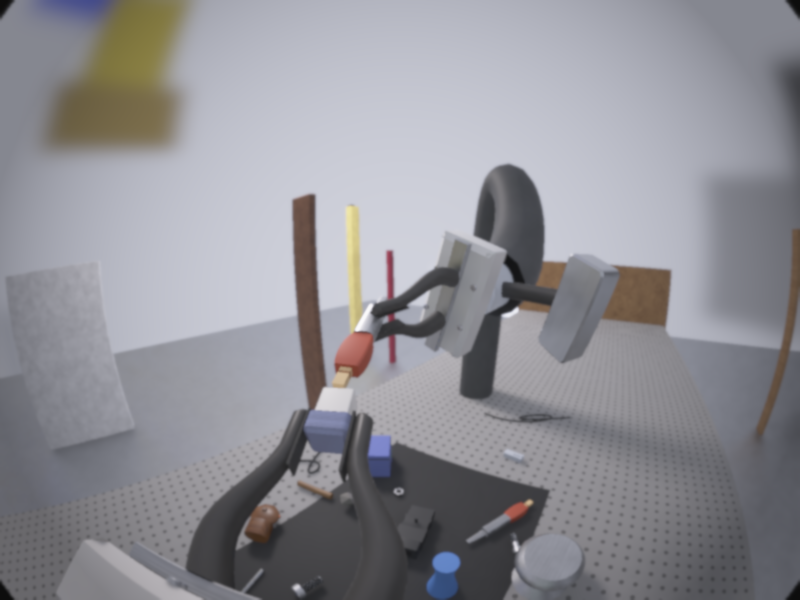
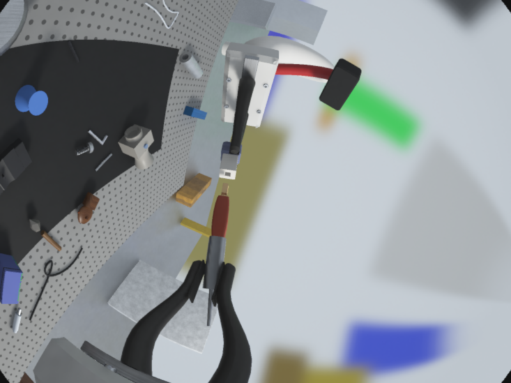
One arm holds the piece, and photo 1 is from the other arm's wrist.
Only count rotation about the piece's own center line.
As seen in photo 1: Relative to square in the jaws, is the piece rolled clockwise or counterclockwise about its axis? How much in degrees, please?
counterclockwise, 13 degrees
